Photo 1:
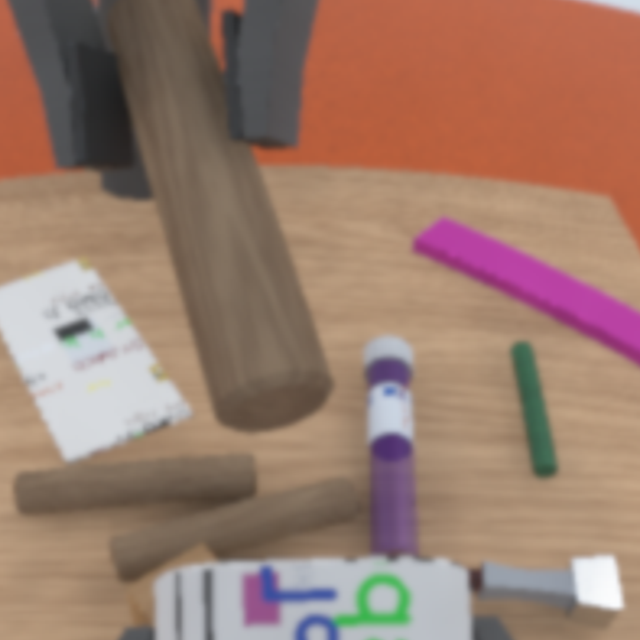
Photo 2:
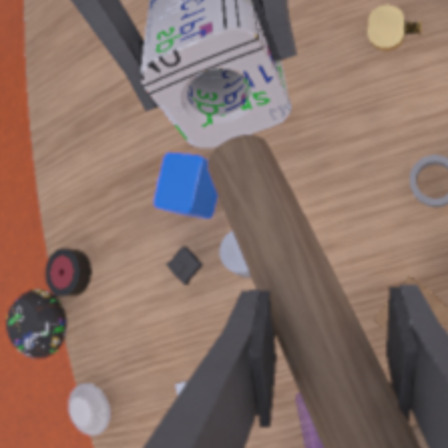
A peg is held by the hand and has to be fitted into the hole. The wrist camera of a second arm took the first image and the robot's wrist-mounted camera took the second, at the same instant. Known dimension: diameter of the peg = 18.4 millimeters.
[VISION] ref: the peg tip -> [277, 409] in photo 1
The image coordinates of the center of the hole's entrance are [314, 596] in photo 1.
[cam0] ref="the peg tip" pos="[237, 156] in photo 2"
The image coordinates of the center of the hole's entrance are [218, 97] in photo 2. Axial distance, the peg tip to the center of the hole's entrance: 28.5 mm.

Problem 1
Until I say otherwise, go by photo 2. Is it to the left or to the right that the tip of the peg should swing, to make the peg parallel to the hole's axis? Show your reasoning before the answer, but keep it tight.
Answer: Tip at [237, 156]
50 mm back along its center line: [303, 299]
If it were straight, that would be at [257, 317]
The difference has a component of 46.9 px to the right
At about 4.28 px/mm, that's 46.9 / 4.28 = 11.0 mm
Its back end leans asin(11.0 / 50) = 13° that way, so its tip points to the left
So: right

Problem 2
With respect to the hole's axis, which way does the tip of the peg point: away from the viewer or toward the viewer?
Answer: away

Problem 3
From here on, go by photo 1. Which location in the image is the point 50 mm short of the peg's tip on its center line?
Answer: [201, 166]

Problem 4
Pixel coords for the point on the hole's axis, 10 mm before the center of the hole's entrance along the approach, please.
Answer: [311, 527]

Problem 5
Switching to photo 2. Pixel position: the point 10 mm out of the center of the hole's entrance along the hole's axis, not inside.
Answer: [220, 118]

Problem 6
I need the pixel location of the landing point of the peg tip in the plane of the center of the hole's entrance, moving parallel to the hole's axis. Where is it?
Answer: [230, 91]

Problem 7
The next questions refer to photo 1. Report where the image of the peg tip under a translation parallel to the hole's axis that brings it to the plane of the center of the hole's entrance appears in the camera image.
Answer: [283, 597]
